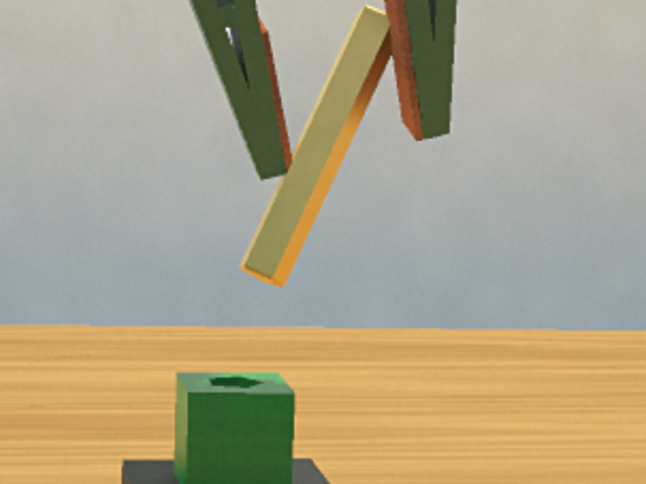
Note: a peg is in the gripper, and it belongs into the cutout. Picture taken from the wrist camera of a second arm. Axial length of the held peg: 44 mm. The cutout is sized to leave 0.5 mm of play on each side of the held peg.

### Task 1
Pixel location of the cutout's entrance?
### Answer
(234, 382)

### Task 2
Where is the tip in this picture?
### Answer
(259, 277)

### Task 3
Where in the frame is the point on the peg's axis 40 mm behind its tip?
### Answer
(370, 39)

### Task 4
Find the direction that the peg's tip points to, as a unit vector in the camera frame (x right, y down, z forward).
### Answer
[-0.42, 0.91, -0.03]

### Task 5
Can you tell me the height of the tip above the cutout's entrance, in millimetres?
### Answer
16 mm

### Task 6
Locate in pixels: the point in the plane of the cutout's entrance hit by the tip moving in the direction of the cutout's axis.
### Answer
(256, 382)

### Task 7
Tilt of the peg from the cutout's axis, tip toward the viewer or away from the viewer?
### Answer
Toward

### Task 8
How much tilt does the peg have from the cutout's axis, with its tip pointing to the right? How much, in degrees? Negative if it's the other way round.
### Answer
-23

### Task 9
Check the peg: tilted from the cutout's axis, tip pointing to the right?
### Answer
No
